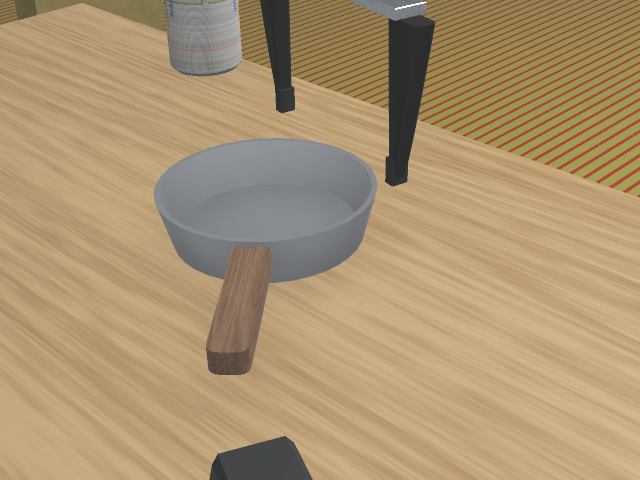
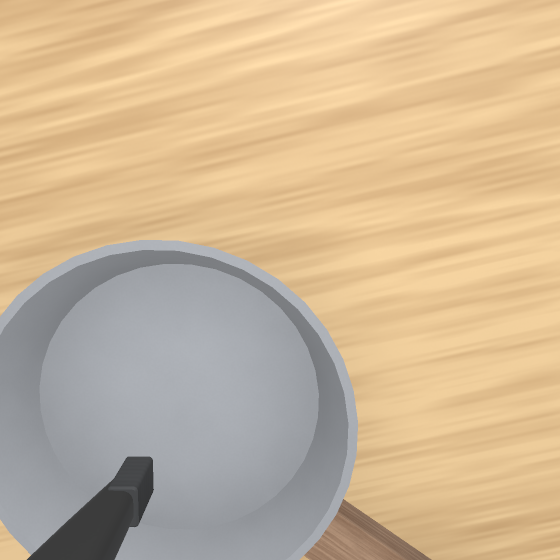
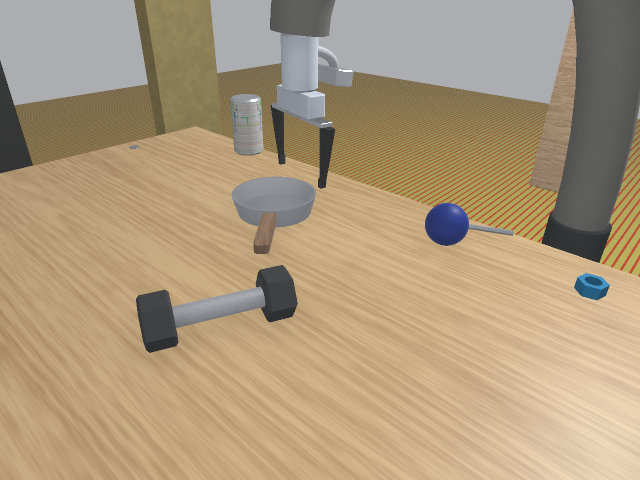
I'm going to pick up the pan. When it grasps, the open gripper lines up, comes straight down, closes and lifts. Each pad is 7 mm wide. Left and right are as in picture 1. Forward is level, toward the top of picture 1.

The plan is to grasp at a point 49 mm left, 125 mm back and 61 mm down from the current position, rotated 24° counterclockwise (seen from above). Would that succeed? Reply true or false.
false
